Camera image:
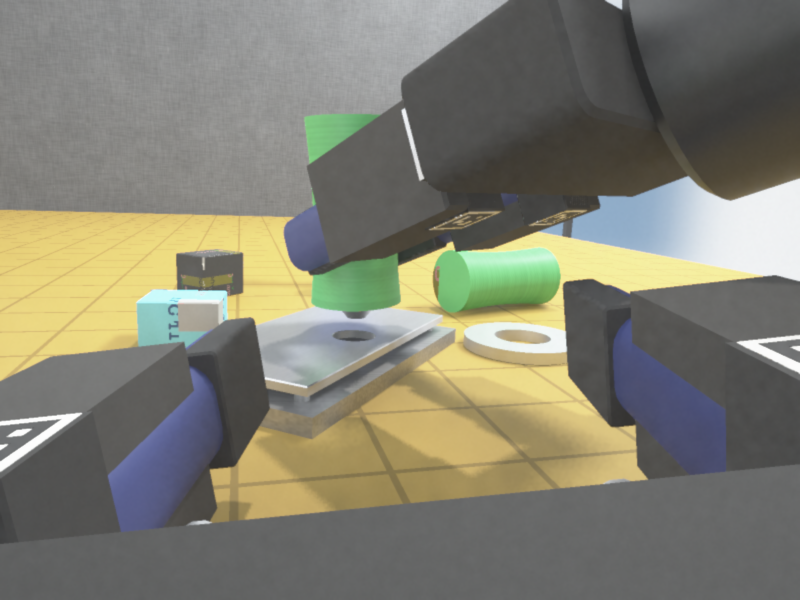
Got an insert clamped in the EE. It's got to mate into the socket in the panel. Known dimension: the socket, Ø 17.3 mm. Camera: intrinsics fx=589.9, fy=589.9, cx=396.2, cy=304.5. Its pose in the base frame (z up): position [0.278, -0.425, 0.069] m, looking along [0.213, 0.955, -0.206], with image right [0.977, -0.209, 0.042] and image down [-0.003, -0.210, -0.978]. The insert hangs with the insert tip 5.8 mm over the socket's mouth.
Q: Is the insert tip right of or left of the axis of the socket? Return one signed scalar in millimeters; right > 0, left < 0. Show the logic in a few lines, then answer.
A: Bottom at (356, 316), socket at (353, 335)
Gap along the axis ≈ 5.8 mm
Pushed straight in, it lands at (356, 330)
Its miss has a component of 2.5 px right
Scale that way ≈ 2.43 px/mm
Offset = 2.5 / 2.43 = 1.0 mm
Answer: 1.0

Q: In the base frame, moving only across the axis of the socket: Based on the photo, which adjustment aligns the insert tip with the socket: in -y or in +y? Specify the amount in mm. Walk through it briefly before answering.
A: Move right ≈ -1.0 mm, along [0.99, -0.15, 0.00]
Move away from the camera ≈ -8.6 mm, along [0.15, 0.99, 0.00]
y: -1.0 × -0.15 + -8.6 × 0.99 = -8.4 mm
Answer: -y, 8.4 mm

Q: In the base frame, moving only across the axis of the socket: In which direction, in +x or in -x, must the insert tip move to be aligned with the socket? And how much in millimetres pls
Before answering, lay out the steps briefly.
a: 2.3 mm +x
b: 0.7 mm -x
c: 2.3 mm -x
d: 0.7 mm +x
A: Move right ≈ -1.0 mm, along [0.99, -0.15, 0.00]
Move away from the camera ≈ -8.6 mm, along [0.15, 0.99, 0.00]
x: -1.0 × 0.99 + -8.6 × 0.15 = -2.3 mm
Answer: c

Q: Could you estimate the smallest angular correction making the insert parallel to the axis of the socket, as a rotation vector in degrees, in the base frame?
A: [-1, 3, 0]

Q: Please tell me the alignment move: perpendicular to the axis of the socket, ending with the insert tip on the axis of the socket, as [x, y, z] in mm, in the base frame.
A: [-2.3, -8.3, 0.0]

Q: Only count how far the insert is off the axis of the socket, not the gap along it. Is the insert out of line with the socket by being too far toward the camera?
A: No

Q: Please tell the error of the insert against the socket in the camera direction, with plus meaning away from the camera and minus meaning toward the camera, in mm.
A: +8.6 mm

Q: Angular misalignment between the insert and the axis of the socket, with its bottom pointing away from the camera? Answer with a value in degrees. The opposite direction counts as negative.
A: 1

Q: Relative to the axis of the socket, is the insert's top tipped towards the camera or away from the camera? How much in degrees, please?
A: Towards, 1 degree

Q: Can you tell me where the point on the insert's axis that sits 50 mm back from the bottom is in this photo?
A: (354, 195)

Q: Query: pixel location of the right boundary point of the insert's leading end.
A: (366, 316)

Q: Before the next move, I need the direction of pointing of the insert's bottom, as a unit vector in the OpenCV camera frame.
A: [0.00, 0.97, 0.23]

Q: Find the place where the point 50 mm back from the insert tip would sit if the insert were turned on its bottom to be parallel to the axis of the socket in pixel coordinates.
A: (360, 195)

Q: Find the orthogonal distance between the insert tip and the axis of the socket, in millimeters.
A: 8.6 mm
